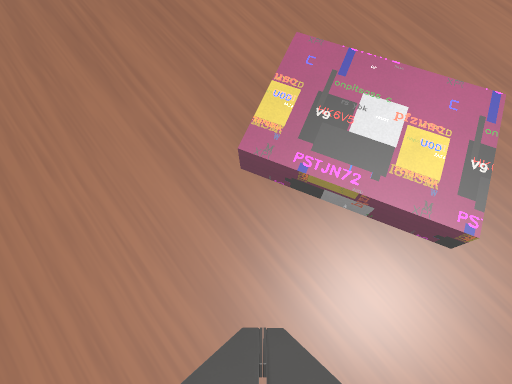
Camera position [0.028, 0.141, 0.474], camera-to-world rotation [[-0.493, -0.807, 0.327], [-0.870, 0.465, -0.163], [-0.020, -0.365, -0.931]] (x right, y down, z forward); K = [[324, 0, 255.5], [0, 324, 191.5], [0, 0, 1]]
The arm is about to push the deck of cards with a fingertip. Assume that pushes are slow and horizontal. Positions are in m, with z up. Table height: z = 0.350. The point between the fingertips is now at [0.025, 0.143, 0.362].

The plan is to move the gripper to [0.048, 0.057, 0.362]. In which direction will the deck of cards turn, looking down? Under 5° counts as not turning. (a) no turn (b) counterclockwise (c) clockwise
b

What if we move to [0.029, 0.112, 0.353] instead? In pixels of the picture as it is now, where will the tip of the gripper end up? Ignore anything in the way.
[330, 276]
